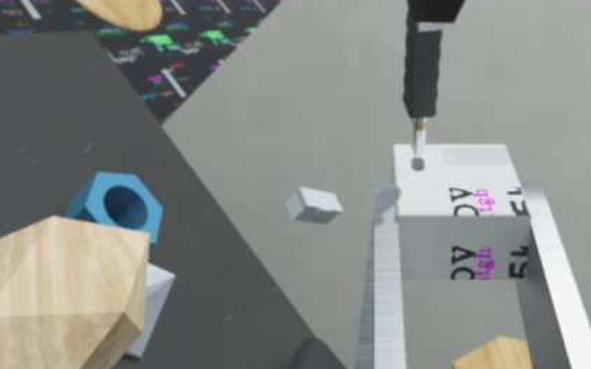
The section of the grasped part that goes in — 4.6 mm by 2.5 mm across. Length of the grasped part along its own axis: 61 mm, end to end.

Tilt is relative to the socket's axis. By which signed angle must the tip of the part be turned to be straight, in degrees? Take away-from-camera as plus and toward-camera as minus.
-9°
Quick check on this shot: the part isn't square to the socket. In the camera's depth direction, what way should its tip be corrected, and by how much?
Toward the camera, 9°
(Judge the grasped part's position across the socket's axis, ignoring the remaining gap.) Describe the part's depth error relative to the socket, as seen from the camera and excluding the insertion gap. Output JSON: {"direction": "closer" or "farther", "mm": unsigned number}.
{"direction": "closer", "mm": 7.2}
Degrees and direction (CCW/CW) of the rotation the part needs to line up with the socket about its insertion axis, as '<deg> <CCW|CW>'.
10 CW
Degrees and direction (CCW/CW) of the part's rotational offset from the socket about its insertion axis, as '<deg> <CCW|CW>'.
10 CCW
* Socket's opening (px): (417, 164)
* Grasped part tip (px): (416, 153)
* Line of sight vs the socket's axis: 54°
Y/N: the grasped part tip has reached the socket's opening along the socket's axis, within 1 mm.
No
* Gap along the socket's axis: 7.6 mm
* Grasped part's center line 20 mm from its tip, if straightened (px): (418, 65)
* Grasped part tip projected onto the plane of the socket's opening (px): (415, 185)
